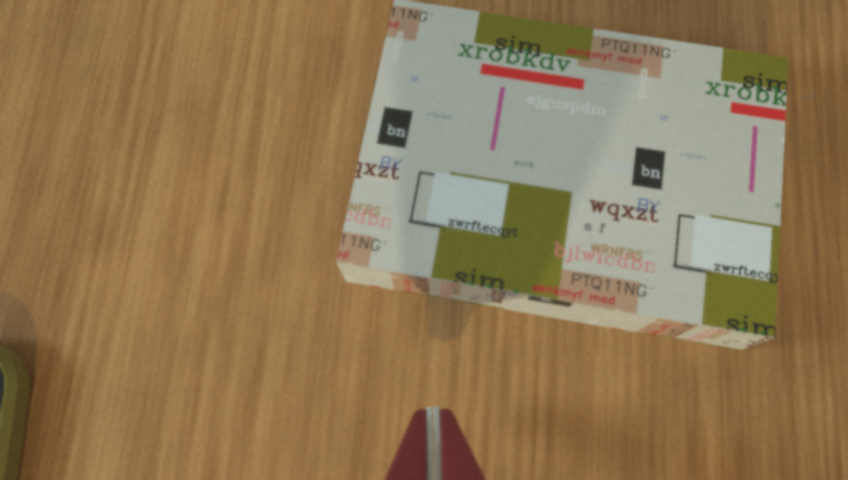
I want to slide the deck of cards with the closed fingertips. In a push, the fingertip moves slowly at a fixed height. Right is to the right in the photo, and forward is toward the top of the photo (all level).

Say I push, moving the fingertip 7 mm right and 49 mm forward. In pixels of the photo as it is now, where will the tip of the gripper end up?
(463, 189)

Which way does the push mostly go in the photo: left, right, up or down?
up

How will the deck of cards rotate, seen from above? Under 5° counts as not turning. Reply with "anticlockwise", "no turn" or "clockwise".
clockwise

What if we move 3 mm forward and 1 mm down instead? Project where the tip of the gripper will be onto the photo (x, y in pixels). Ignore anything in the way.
(433, 404)
